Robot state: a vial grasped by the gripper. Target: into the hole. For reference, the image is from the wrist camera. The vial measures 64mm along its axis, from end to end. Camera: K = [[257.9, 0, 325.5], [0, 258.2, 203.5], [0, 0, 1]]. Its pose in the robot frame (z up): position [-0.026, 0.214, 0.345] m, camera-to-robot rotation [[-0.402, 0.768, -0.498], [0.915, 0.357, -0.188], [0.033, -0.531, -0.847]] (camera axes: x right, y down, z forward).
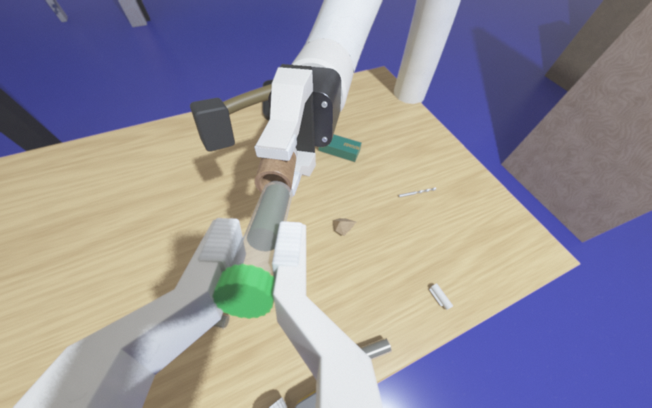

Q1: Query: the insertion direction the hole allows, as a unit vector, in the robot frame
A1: [-0.92, -0.36, -0.16]
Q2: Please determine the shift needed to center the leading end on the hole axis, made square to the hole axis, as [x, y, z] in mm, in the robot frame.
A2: [7.7, -8.2, -25.0]
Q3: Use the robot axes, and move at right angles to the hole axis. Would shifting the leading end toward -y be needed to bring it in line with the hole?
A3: yes
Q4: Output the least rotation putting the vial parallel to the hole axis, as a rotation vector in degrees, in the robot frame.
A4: [-5, 12, 0]
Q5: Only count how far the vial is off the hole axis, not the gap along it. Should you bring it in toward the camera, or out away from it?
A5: Out away from it
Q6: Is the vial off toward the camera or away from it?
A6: toward
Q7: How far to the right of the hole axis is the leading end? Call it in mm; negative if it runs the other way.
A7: 3.6
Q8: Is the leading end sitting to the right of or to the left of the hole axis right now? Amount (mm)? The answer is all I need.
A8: 3.6 mm right
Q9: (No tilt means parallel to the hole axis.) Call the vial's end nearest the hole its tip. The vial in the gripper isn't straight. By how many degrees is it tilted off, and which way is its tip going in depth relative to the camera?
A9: 12.4°, tip away from the camera
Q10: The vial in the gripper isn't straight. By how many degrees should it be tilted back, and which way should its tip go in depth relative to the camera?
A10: 12.4°, tip toward the camera
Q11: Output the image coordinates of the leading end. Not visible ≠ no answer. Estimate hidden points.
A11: [277, 193]
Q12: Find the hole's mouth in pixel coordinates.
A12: [273, 184]
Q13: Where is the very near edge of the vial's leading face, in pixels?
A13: [280, 182]
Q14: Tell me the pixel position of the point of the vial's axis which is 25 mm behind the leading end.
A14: [268, 223]
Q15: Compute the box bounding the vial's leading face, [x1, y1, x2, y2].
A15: [264, 181, 291, 203]
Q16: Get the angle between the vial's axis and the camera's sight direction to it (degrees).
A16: 35.1
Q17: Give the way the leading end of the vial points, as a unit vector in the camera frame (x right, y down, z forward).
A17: [0.02, -0.58, 0.81]
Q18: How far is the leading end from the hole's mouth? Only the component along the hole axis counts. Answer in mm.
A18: 31.2 mm
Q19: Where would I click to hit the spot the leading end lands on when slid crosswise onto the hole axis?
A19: [264, 221]
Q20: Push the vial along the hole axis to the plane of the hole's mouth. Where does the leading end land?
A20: [285, 155]
